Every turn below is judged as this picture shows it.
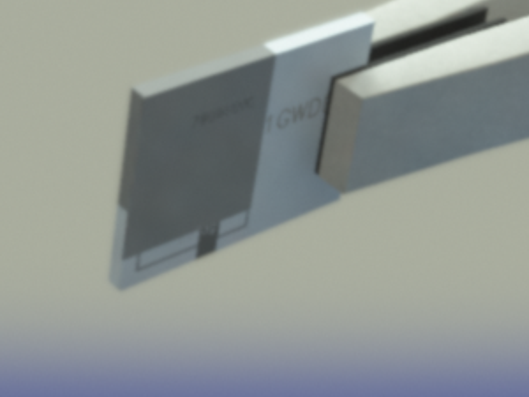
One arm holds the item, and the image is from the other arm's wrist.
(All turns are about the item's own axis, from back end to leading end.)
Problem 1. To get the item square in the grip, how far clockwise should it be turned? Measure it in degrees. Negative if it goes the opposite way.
-1
